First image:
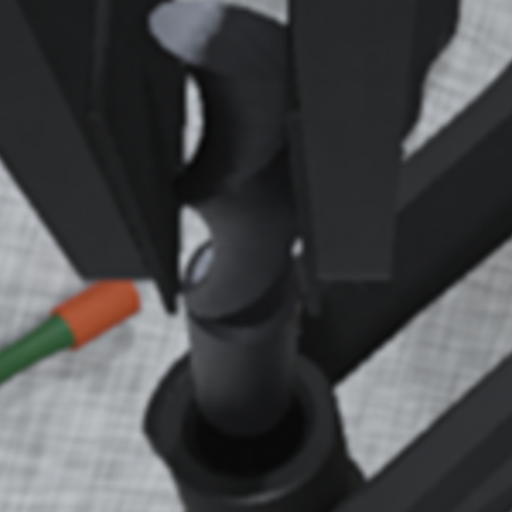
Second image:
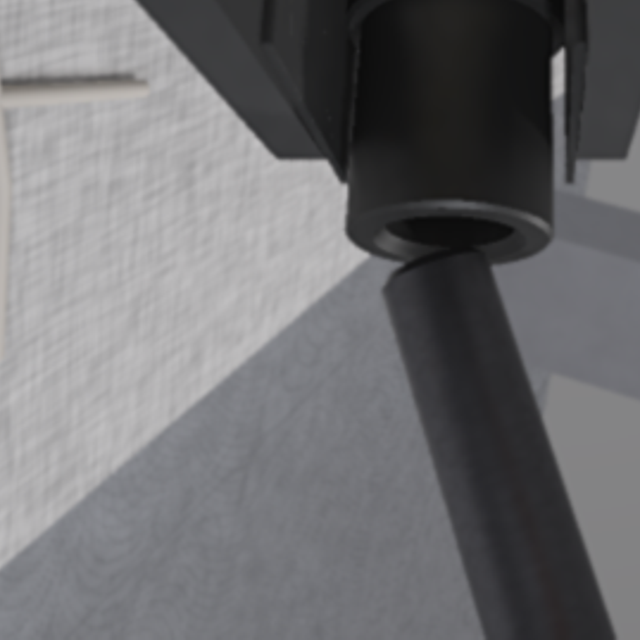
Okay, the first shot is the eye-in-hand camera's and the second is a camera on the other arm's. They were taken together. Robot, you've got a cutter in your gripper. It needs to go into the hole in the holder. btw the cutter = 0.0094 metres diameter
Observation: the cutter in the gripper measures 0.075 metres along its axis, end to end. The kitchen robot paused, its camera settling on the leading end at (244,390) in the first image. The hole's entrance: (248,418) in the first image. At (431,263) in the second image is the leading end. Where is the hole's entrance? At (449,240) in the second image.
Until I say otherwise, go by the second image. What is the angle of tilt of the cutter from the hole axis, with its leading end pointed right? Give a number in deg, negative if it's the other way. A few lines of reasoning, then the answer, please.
Leading end at (431,263)
20 mm back along its center line: (508,504)
If it were straight, that would be at (419,519)
The difference has a component of 88.2 px right
At about 12.99 px/mm, that's 88.2 / 12.99 = 6.8 mm
Its tail end leans asin(6.8 / 20) = 20° that way, so its leading end points left
=> -20

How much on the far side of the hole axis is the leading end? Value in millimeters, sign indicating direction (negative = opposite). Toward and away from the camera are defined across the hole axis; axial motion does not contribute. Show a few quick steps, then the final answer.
The second image: leading end at (431,263), hole at (449,240)
The first image: leading end at (244,390), hole at (248,418)
Let g be the gap along the axis, d the offset away from the second image's camera, and s the offset to the right in the second image
s ≈ -1.5 mm
In the second image it looks 2.0 mm out along the axis: 0.96 g + 0.3 d = 2.0
In the first image it looks 0.5 mm across the axis (right is positive): -0.94 d + 0.33 s = 0.5
Solving: g = 2.4 mm, d = -1.1 mm
=> -1.1

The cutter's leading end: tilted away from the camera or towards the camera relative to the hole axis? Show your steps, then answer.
If it were straight, the cutter would be seen about 74° from end-on
It's seen about 78° from end-on
Its tail end leans 78 - 74 = 4° away from the camera, so its leading end points towards the camera
=> towards
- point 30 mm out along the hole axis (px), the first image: (191,231)
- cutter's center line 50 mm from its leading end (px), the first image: (239,207)
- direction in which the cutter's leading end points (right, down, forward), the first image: [-0.06, 0.38, 0.92]
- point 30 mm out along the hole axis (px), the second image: (435,631)
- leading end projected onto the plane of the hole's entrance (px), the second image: (432,236)
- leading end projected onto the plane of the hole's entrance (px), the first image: (248,403)

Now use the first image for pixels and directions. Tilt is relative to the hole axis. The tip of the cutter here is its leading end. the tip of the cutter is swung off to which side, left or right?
left

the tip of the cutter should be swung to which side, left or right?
right
